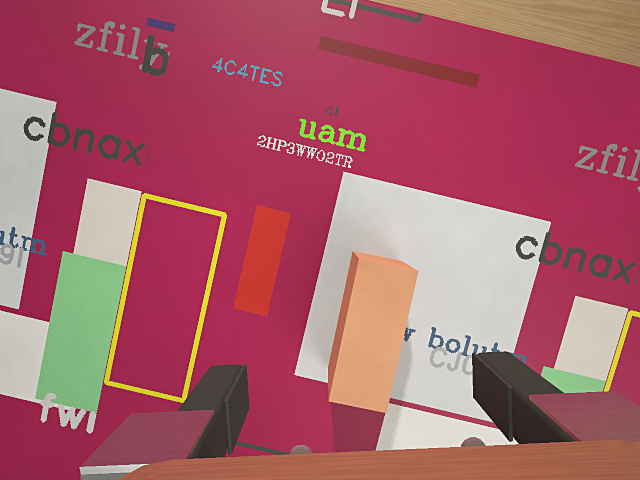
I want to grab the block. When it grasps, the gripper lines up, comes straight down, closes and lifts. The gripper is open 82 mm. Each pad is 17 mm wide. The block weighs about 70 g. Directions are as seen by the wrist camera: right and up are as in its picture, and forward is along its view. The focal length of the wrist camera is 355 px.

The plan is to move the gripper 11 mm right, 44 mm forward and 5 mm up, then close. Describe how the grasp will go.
It's held firmly, and lifts cleanly.
